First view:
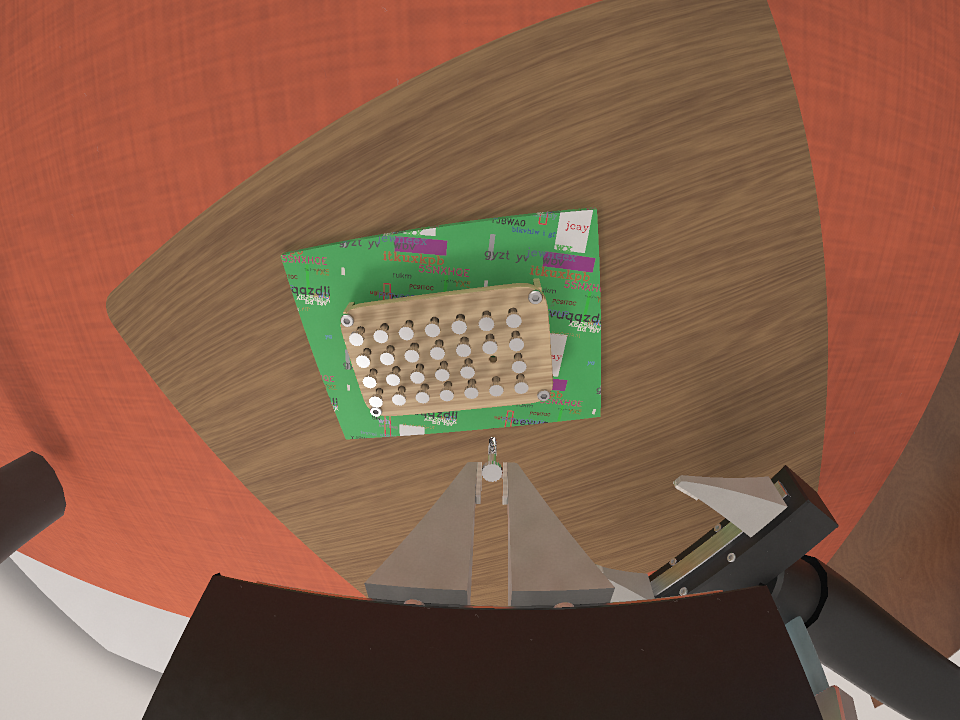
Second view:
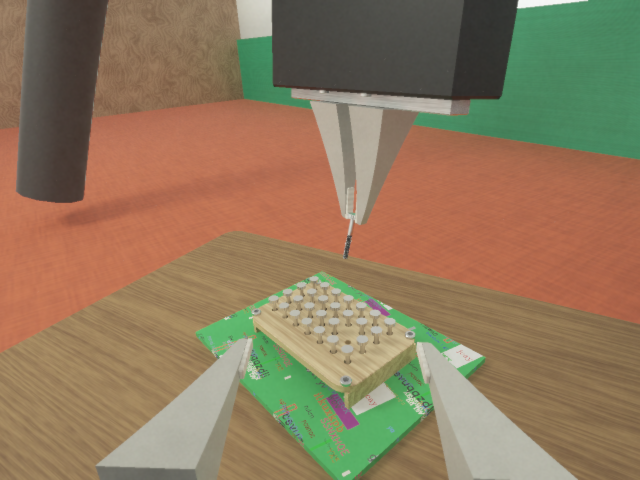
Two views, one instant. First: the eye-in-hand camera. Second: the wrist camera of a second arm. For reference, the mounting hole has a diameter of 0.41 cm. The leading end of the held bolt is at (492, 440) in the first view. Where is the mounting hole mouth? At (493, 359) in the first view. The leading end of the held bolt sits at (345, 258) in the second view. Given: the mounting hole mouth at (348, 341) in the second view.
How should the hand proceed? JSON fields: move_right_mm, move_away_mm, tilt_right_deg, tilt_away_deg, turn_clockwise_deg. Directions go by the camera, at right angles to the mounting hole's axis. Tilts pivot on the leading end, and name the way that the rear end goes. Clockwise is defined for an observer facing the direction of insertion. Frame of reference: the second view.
{"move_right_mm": 0.1, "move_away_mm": -0.2, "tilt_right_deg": -13, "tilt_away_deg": -10, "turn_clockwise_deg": 0}
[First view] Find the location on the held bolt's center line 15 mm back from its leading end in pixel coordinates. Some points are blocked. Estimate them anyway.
(492, 458)
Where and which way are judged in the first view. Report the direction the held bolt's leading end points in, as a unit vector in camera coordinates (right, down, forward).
[0.04, -0.26, 0.97]
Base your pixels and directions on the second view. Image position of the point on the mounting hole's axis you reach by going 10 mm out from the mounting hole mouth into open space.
(347, 329)
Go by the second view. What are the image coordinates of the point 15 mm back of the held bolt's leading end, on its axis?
(350, 232)
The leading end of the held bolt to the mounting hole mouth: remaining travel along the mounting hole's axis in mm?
60 mm
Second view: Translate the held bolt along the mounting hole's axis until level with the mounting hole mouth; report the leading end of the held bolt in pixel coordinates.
(347, 341)
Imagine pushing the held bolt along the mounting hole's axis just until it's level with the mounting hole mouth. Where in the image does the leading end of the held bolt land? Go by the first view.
(492, 359)
